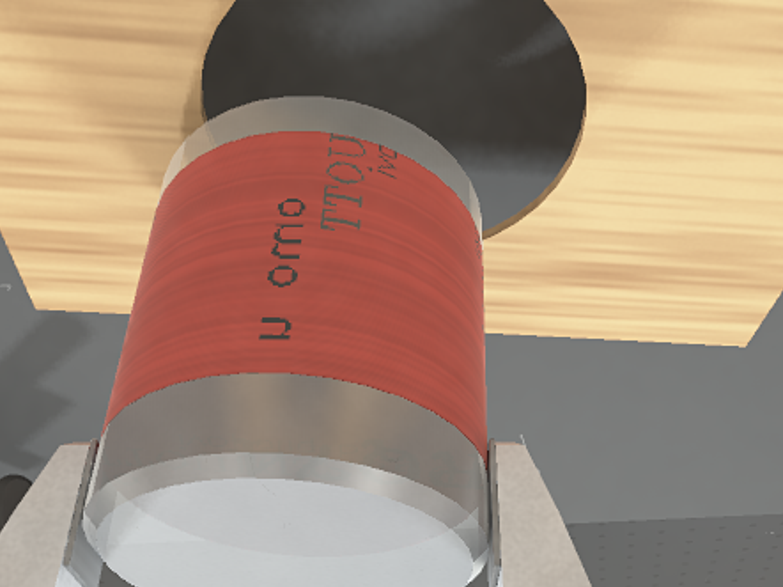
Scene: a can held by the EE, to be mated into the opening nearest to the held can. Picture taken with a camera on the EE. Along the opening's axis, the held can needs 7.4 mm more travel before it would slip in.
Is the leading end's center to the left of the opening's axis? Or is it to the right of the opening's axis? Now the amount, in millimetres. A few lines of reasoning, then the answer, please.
Leading end at (324, 219), opening at (394, 126)
Gap along the axis ≈ 7.4 mm
Pushed straight in, it lands at (327, 187)
Its miss has a component of 63.6 px to the left
Scale that way ≈ 6.14 px/mm
Offset = 63.6 / 6.14 = 10.4 mm
Answer: 10.4 mm left
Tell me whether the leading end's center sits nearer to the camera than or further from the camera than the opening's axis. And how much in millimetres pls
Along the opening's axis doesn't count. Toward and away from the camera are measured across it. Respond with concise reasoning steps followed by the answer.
Leading end at (324, 219), opening at (394, 126)
Gap along the axis ≈ 7.4 mm
Pushed straight in, it lands at (327, 187)
Its miss has a component of 66.6 px further from the camera
Scale that way ≈ 4.74 px/mm
Offset = 66.6 / 4.74 = 14.1 mm
Answer: 14.1 mm further
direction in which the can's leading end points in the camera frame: [0.02, -0.85, 0.52]
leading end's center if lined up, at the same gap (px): (393, 158)
